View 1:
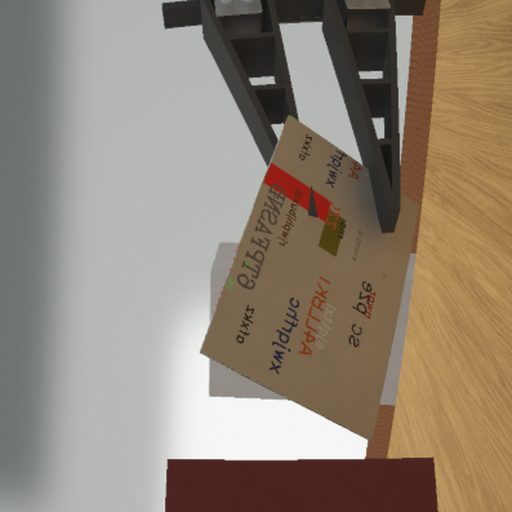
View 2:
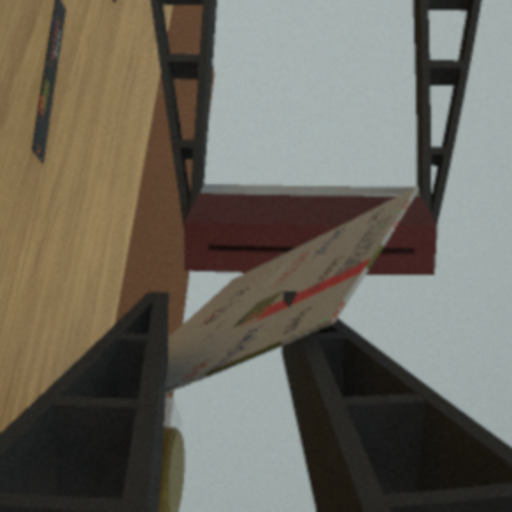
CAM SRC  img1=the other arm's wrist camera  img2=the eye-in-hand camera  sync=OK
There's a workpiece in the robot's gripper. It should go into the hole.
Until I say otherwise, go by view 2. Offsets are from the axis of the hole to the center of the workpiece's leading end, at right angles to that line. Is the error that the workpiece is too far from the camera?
No
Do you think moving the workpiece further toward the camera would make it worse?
Yes
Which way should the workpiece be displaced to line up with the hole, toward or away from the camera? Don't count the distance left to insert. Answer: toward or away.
away
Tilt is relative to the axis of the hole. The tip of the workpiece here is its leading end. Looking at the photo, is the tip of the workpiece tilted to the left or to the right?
To the right.
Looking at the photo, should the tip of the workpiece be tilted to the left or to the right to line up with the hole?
To the left.
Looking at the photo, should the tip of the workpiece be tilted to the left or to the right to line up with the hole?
To the left.
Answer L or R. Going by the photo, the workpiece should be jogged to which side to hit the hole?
L
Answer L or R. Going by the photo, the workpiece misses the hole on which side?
R
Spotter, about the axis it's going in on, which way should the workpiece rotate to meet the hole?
Clockwise
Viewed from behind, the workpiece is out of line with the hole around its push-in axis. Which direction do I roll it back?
Clockwise
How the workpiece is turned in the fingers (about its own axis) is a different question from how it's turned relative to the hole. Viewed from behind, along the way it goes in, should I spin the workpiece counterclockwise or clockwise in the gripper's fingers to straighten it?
clockwise
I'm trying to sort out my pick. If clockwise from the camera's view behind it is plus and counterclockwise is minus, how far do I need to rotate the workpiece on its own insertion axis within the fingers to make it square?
32°
